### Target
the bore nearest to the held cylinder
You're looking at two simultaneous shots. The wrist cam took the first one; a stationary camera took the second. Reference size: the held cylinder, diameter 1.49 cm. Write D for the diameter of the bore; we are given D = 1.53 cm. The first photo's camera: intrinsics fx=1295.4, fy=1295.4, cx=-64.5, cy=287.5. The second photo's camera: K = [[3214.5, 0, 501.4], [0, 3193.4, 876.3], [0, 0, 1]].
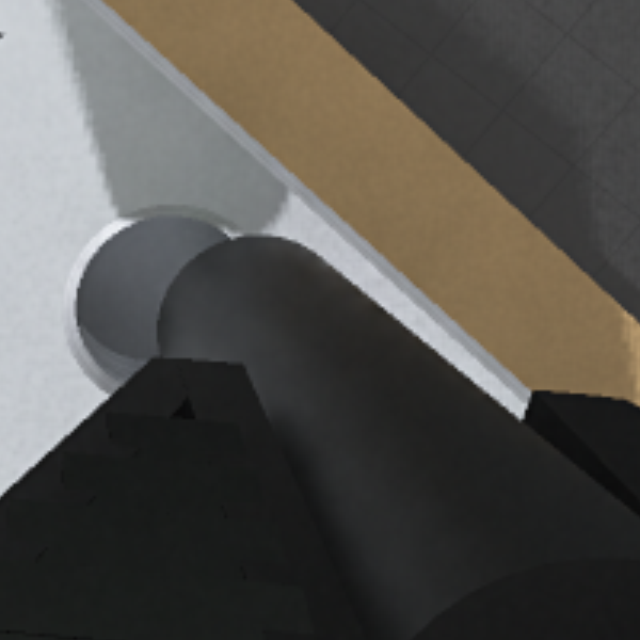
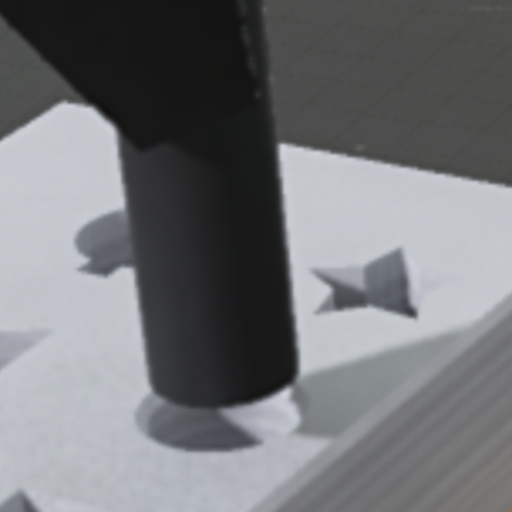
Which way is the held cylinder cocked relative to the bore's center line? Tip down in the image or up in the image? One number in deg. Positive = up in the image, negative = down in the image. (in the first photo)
0
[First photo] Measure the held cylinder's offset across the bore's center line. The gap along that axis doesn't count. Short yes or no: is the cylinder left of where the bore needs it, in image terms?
No
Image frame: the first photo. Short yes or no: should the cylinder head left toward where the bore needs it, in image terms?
Yes
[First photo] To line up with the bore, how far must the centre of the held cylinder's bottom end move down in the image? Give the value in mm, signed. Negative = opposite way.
0.2
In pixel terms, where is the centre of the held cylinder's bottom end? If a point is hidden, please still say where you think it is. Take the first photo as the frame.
[254, 330]
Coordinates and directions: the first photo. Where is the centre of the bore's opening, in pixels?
[169, 310]
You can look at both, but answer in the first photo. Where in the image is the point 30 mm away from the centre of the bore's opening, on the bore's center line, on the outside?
[232, 428]
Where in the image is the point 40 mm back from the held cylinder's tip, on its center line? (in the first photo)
[416, 545]
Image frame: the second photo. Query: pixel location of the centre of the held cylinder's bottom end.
[224, 372]
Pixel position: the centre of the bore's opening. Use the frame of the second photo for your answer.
[222, 409]
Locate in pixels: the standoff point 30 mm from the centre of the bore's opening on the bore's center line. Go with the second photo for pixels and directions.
[189, 128]
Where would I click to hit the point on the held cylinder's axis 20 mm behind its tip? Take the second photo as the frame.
[202, 181]
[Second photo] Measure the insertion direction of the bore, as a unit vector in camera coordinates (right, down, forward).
[0.05, 0.80, 0.59]
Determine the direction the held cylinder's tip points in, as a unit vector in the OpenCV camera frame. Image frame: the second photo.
[0.05, 0.80, 0.59]
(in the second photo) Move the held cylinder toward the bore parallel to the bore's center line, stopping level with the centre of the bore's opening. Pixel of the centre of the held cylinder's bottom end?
[231, 435]
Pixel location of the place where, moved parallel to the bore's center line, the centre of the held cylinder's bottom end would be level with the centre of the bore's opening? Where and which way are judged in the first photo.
[238, 309]
